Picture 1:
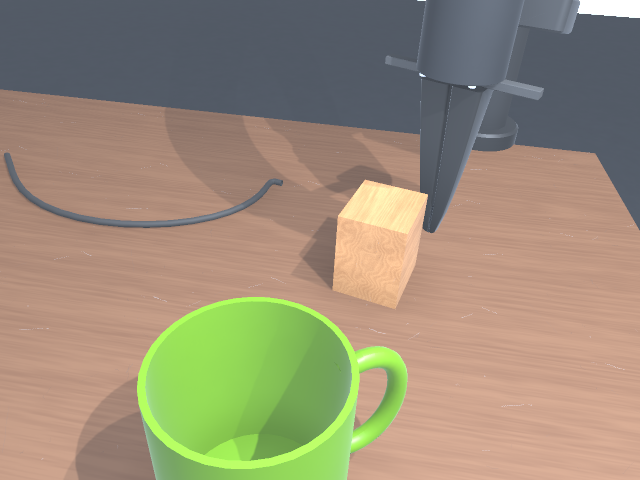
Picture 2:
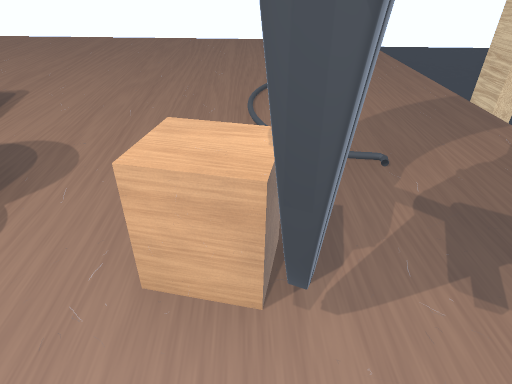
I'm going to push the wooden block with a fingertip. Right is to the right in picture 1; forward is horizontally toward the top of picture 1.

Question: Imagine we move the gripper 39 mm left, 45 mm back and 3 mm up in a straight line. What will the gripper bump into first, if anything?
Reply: The wooden block
